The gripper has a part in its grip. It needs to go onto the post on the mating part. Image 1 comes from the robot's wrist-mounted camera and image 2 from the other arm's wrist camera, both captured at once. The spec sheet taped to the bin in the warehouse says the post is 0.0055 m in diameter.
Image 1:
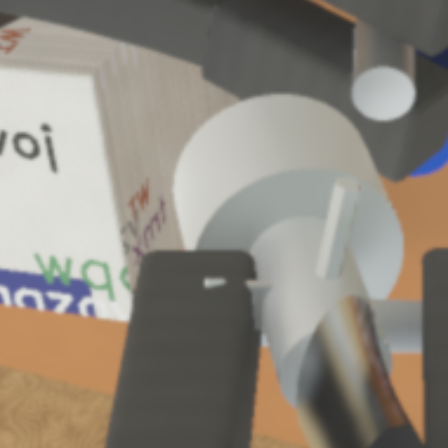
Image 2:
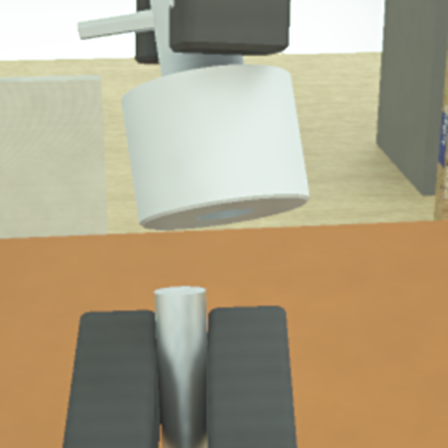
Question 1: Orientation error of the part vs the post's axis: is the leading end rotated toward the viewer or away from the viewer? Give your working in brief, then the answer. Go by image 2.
If it were straight, the part would be seen about 85° from end-on
It's seen about 97° from end-on
Its back end leans 97 - 85 = 12° away from the viewer, so its leading end points toward the viewer
Final answer: Toward
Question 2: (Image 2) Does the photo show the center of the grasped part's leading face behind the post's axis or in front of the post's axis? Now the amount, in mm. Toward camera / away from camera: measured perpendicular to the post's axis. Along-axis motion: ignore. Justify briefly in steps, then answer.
Image 2: leading end at [225, 214], post at [179, 290]
Image 1: leading end at [272, 181], post at [383, 93]
Let g be the gap along the axis, d the offset away from image 2's camera, and s the offset to the right in image 2
s ≈ 4.9 mm
In image 2 it looks 7.3 mm out along the axis: 0.99 g + 0.16 d = 7.3
In image 1 it looks -9.2 mm across the axis (right is positive): 0.99 d - 0.16 s = -9.2
Solving: g = 8.7 mm, d = -8.5 mm
Final answer: 8.5 mm in front
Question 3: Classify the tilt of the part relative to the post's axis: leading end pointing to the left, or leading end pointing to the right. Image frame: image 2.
Right
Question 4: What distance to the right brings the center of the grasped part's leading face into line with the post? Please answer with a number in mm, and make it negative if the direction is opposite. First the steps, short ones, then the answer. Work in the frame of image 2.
Leading end at [225, 214], post at [179, 290]
Gap along the axis ≈ 8.8 mm
Pushed straight on, it lands at [228, 302]
Its miss has a component of 47.6 px to the right
Scale that way ≈ 9.69 px/mm
Offset = 47.6 / 9.69 = 4.9 mm
Final answer: -4.9
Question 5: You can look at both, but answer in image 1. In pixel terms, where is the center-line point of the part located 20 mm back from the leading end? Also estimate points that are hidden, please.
[317, 316]
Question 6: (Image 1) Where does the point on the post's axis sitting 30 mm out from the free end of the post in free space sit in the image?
[377, 312]
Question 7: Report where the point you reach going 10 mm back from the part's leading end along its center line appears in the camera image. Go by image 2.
[209, 115]
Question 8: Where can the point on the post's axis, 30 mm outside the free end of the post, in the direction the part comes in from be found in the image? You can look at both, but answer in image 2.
[167, 2]
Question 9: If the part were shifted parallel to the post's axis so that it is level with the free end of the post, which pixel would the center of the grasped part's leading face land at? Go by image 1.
[279, 124]
